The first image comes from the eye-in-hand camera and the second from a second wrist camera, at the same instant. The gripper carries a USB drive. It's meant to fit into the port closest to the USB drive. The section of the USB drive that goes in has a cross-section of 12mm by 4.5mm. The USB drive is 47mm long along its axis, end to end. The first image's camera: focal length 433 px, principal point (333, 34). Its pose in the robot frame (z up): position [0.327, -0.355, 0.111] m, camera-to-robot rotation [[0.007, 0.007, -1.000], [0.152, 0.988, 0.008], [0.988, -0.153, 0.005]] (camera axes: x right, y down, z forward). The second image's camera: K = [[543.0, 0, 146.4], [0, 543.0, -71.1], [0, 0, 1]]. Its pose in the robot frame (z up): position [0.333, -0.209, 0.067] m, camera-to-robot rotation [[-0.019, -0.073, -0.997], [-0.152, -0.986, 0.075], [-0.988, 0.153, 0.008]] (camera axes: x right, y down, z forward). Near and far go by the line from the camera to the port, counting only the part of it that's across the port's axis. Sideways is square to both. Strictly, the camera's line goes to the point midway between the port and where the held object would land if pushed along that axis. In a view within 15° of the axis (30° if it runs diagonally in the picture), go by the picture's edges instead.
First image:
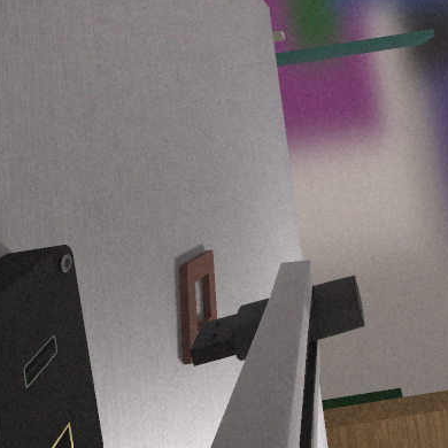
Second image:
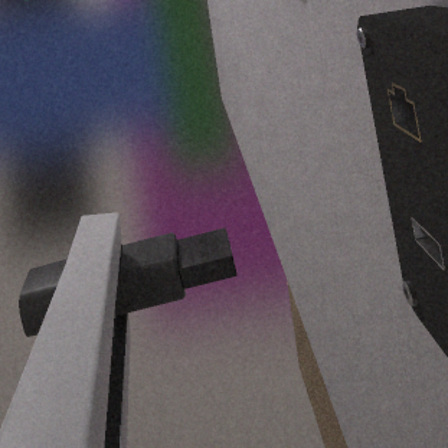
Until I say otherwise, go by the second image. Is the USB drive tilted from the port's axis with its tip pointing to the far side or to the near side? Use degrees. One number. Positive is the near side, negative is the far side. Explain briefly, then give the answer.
If it were straight, the USB drive would be seen about 87° from end-on
It's seen about 91° from end-on
Its tail end leans 91 - 87 = 4° to the far side, so its tip points to the near side
Answer: 4

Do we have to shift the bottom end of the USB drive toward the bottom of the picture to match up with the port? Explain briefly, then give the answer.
Tip at (231, 250), port at (427, 242)
Gap along the axis ≈ 43.0 mm
Pushed straight in, it lands at (420, 222)
Its miss has a component of 21.3 px toward the top of the picture
Scale that way ≈ 5.39 px/mm
Offset = 21.3 / 5.39 = 4.0 mm
Answer: yes

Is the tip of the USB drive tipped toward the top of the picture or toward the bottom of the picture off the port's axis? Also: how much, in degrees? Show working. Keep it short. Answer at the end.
Tip at (231, 250)
30 mm back along its center line: (102, 282)
If it were straight, that would be at (99, 270)
The difference has a component of 12.9 px toward the bottom of the picture
At about 5.22 px/mm, that's 12.9 / 5.22 = 2.5 mm
Its tail end leans asin(2.5 / 30) = 5° that way, so its tip points toward the top of the picture
Answer: up, 5 degrees

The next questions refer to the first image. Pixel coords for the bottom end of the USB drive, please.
(198, 343)

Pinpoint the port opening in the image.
(41, 359)

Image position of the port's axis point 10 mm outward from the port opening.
(76, 354)

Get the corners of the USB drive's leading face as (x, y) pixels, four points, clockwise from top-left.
(202, 322), (206, 337), (193, 367), (189, 350)

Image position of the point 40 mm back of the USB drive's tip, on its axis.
(335, 306)

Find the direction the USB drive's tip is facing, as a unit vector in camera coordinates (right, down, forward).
[-0.97, 0.25, -0.02]

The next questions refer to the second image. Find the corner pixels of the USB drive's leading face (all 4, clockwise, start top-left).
(225, 226), (230, 245), (237, 276), (232, 255)

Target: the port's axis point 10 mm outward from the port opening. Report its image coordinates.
(382, 249)

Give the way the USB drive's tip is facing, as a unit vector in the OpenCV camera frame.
[0.97, -0.25, -0.02]

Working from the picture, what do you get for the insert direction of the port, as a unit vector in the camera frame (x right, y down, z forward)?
[0.99, -0.15, -0.01]

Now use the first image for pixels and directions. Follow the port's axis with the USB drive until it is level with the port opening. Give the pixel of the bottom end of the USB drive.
(47, 367)
